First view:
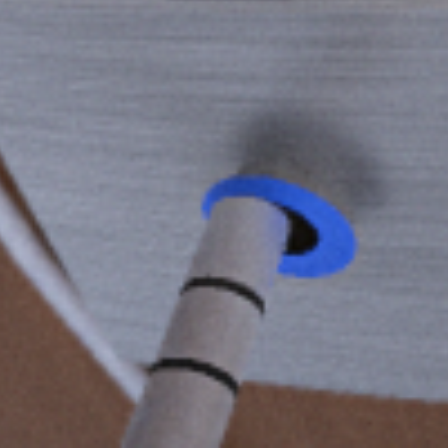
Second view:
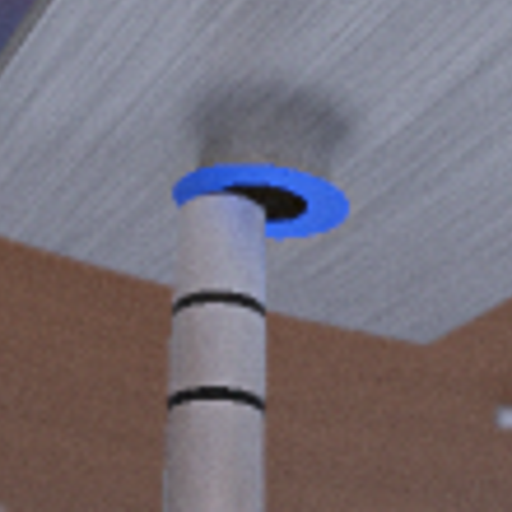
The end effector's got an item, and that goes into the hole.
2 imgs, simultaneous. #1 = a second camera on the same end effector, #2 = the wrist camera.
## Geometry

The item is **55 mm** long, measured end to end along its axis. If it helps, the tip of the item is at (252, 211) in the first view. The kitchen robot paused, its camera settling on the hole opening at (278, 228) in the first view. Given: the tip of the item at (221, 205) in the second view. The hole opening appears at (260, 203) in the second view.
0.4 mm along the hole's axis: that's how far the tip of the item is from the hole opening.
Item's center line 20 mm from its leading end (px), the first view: (180, 419)
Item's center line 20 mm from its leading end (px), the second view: (214, 449)
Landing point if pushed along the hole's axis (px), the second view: (222, 200)
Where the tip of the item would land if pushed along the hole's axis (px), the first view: (254, 207)
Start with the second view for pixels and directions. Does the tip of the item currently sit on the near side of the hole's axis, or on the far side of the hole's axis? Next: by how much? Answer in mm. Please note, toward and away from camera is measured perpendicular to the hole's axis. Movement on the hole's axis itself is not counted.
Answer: 0 mm
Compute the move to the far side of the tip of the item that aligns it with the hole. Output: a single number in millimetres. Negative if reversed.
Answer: 0
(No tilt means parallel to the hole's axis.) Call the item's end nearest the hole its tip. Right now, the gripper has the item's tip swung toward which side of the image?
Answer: Left
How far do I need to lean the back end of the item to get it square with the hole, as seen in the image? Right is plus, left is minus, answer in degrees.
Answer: -5°
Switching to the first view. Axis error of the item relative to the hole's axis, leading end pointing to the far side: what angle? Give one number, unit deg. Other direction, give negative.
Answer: +2
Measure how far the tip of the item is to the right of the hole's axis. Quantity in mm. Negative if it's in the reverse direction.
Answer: -2
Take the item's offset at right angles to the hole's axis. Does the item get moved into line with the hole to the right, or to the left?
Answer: right
